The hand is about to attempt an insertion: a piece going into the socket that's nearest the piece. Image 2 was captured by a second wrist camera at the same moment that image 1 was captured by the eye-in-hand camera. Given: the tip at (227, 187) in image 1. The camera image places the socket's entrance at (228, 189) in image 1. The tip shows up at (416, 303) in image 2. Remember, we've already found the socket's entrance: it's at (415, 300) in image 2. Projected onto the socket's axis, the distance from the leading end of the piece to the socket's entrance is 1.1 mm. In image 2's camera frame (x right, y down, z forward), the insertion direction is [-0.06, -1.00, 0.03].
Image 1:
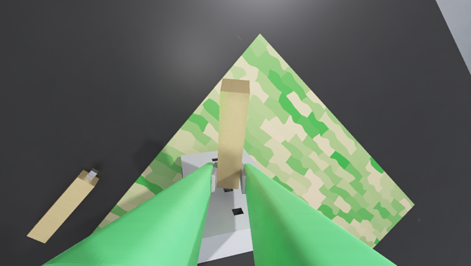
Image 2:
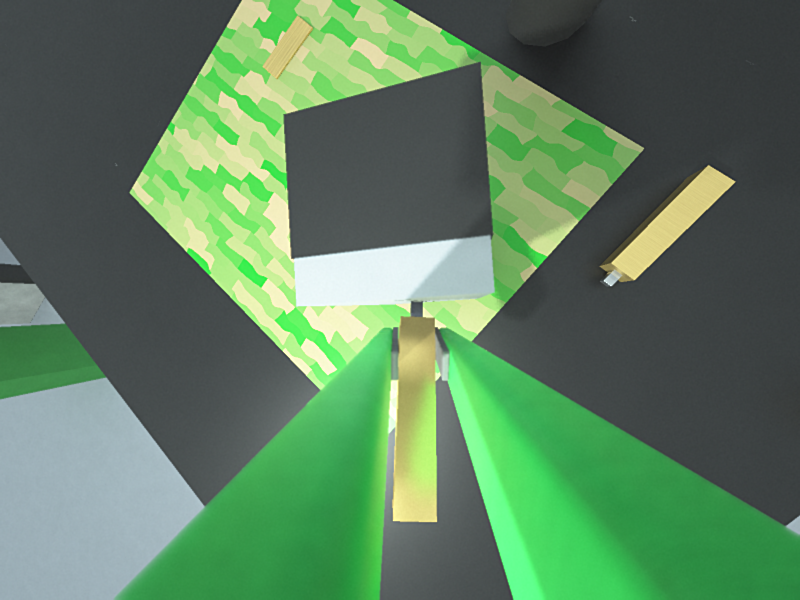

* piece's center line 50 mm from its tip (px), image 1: (232, 126)
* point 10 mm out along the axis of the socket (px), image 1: (227, 175)
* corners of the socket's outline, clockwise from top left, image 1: (222, 187), (231, 186), (233, 190), (224, 192)
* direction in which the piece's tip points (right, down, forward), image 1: [-0.07, 0.80, 0.59]
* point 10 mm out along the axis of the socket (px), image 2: (416, 324)
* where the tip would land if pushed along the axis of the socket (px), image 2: (416, 300)
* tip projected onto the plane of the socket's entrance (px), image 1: (227, 189)

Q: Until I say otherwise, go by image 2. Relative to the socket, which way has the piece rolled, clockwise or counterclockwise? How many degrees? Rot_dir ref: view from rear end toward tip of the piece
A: Unclear from this view: somewhere between 46 degrees clockwise and 6 degrees clockwise. I'd look again from closer, or from another side.

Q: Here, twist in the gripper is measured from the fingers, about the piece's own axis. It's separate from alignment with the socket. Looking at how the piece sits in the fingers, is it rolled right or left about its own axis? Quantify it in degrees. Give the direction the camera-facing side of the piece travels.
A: Unclear from this view: probably between 21 degrees left and 18 degrees right. I'd look again from closer, or from another side.

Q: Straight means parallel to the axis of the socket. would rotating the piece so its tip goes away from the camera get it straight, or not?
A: no

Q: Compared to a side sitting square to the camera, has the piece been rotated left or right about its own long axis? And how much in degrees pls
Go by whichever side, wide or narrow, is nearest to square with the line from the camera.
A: Can't tell exactly from this view: somewhere between 13 degrees left and 26 degrees right. A closer look or another angle would help.

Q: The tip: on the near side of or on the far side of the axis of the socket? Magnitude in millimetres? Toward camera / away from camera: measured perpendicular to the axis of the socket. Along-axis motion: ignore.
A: near side, 0.1 mm

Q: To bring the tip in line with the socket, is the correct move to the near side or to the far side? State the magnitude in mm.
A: far side, 0.1 mm

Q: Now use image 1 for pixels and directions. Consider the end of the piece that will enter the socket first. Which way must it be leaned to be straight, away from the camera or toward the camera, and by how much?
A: Toward the camera, 18°
